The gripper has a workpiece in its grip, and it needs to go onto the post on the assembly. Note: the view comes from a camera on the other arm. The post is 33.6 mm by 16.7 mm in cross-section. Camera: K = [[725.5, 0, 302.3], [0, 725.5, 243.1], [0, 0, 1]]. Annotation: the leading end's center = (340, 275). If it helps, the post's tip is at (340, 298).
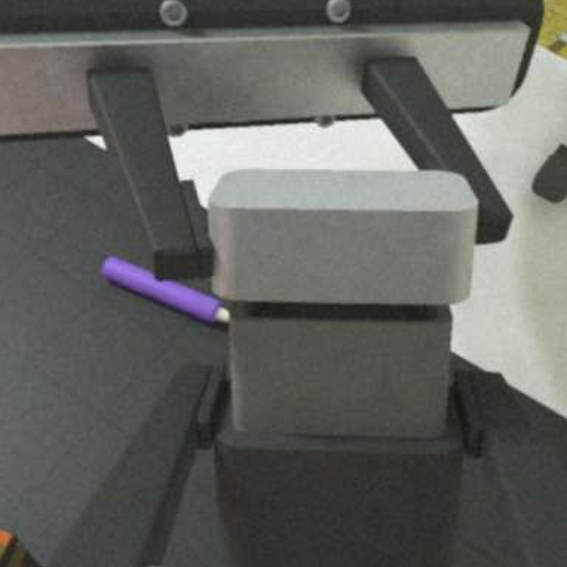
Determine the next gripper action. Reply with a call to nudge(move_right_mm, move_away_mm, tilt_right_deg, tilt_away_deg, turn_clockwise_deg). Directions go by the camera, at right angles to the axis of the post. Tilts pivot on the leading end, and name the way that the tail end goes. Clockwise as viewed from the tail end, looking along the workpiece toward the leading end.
nudge(0.0, 0.0, 0, 0, 0)
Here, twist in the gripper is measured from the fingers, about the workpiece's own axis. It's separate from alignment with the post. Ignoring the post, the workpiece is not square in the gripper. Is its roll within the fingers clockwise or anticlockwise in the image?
Clockwise
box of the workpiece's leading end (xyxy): [207, 248, 475, 306]
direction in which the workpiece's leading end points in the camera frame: [0.00, 0.94, 0.35]
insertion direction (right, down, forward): [0.00, 0.94, 0.35]
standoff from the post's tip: 4.0 mm
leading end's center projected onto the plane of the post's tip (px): (340, 298)
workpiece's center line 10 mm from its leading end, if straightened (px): (341, 213)
